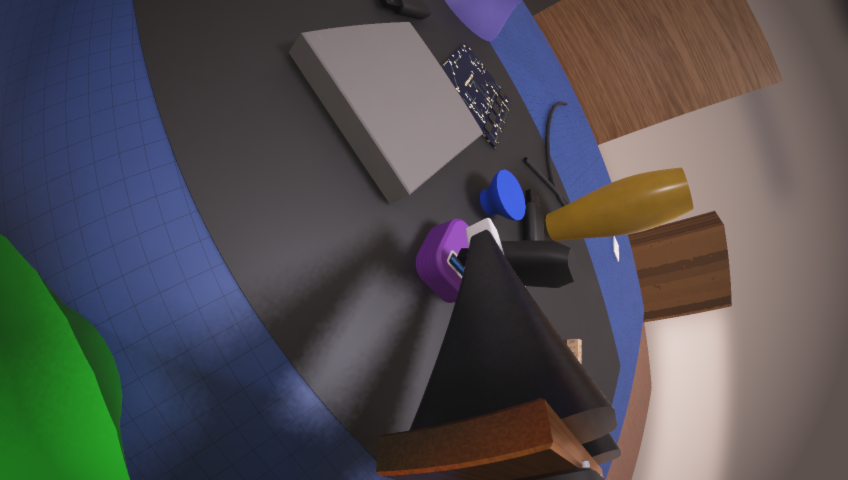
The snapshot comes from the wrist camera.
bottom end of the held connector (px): [465, 262]
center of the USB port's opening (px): [459, 266]
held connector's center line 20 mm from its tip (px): [511, 263]
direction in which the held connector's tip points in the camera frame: [-0.71, 0.02, 0.70]
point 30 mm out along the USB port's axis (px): [525, 251]
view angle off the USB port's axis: 51 degrees
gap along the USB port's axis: 5.1 mm
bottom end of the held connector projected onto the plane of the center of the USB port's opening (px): [455, 264]
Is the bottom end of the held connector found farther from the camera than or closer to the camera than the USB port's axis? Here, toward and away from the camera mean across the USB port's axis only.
closer
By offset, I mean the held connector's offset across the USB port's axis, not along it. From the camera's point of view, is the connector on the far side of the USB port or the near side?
The near side
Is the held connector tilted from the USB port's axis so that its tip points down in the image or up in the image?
up
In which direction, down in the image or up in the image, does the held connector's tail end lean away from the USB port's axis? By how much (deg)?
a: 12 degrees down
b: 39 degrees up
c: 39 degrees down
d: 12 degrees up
a
